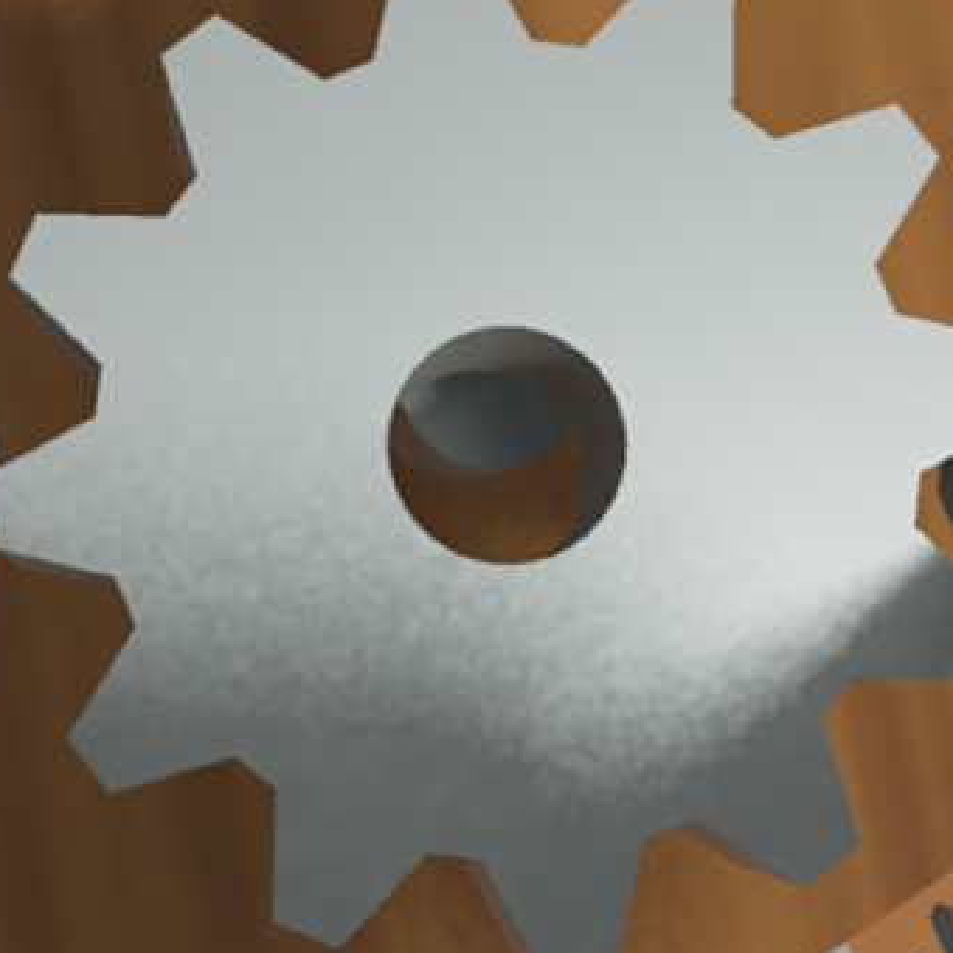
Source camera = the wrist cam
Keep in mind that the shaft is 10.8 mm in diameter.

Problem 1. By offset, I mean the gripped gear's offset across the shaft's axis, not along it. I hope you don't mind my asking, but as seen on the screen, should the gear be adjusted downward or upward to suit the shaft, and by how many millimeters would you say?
Upward, 5.9 mm

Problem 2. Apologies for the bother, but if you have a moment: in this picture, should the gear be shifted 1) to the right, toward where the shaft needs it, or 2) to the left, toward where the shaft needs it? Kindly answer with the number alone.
1

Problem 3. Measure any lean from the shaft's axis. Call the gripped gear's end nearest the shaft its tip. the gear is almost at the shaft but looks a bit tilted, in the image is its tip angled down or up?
its tip is angled down.

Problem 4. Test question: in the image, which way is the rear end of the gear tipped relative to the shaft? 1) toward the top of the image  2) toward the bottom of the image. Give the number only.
1

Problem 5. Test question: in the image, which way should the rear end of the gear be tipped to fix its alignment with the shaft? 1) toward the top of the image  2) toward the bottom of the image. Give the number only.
2
